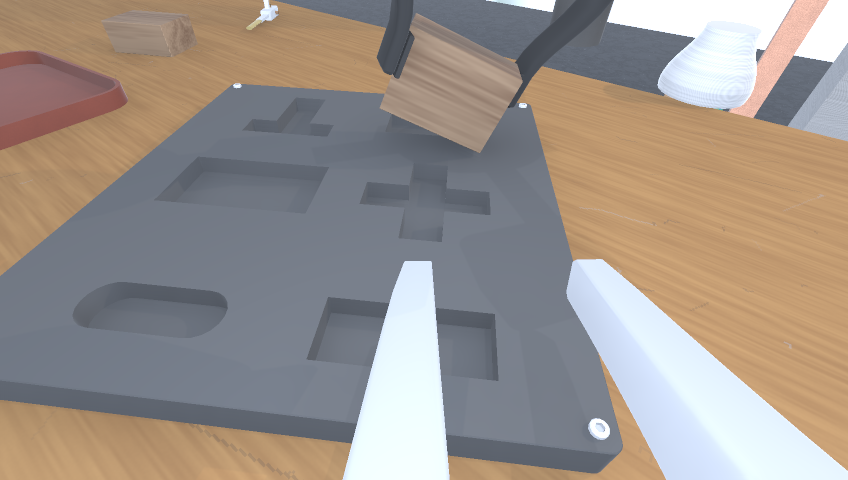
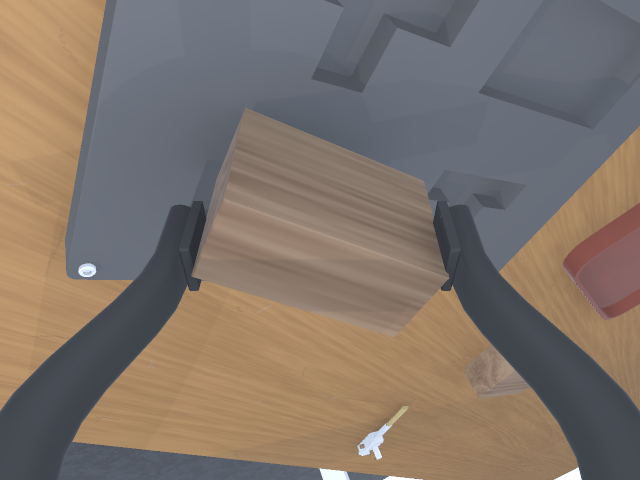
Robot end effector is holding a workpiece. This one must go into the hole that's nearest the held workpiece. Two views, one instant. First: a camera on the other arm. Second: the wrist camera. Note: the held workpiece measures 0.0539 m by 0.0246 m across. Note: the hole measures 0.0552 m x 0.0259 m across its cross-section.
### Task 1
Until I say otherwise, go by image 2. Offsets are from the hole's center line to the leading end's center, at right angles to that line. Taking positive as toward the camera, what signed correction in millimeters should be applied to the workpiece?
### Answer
-13.5 mm
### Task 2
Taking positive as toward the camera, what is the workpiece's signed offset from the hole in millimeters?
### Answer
+13.5 mm
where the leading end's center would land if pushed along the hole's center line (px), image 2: (307, 155)
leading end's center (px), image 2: (320, 179)
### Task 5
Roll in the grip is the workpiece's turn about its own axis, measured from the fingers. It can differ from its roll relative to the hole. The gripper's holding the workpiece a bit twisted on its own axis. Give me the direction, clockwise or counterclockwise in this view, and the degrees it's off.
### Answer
Clockwise, 25°
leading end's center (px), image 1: (432, 121)
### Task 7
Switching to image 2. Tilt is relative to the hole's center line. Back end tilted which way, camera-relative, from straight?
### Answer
Toward the camera.
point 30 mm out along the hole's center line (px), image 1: (440, 70)
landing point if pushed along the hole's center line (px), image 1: (431, 141)
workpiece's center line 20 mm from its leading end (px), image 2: (320, 224)
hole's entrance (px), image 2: (278, 203)
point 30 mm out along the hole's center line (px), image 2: (308, 274)
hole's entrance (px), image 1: (436, 124)
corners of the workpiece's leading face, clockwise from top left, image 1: (387, 90), (478, 132), (479, 153), (379, 108)
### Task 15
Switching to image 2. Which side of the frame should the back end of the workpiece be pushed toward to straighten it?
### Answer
Right
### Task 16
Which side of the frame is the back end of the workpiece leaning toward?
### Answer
Left
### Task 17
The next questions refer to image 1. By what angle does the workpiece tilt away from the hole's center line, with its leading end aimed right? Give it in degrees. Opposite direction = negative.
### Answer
-21
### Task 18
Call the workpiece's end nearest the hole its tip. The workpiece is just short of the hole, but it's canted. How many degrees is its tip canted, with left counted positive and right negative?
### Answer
+21°
